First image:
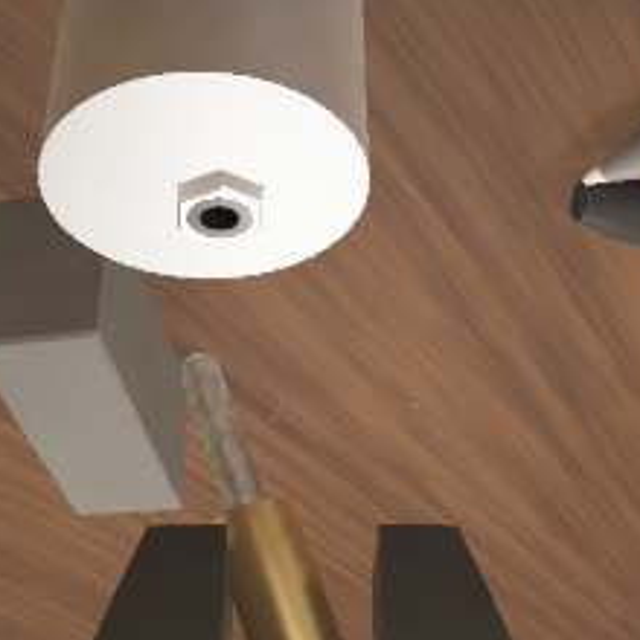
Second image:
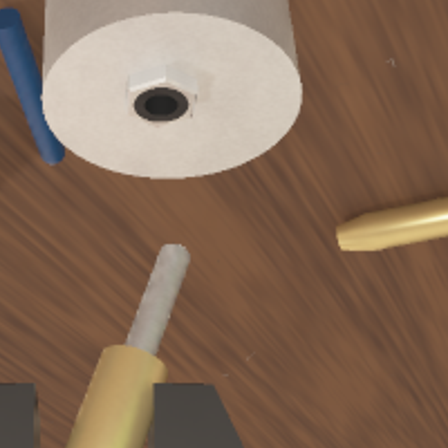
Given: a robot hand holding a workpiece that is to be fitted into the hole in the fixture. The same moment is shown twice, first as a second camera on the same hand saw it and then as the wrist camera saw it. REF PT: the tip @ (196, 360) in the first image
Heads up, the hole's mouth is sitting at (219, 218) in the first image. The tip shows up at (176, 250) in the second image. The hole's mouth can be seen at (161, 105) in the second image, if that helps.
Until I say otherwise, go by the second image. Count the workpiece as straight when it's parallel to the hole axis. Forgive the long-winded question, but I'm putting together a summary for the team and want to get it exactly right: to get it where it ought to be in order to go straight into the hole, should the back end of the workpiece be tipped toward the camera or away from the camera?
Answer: Away

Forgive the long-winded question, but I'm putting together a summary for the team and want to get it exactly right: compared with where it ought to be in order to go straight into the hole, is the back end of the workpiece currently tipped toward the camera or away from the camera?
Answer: Toward

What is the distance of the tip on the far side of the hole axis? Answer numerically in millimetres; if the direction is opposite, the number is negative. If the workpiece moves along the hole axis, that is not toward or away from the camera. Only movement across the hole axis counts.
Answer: +4

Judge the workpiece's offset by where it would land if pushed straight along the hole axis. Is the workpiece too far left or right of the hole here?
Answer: right

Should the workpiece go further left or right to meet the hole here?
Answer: left

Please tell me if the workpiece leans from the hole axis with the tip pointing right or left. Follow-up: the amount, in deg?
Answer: 18° right

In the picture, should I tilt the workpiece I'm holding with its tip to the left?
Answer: Yes
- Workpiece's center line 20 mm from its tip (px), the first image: (257, 536)
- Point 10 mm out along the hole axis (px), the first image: (216, 291)
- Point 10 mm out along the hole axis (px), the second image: (163, 162)
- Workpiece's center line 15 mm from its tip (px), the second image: (142, 345)
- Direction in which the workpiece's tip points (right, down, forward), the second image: [0.32, -0.86, 0.39]
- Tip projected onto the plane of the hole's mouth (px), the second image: (170, 123)
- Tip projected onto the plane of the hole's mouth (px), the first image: (203, 196)

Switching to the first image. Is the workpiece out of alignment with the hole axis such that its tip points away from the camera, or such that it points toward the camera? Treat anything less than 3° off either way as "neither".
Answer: neither

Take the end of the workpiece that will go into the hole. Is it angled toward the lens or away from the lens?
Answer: Toward the lens
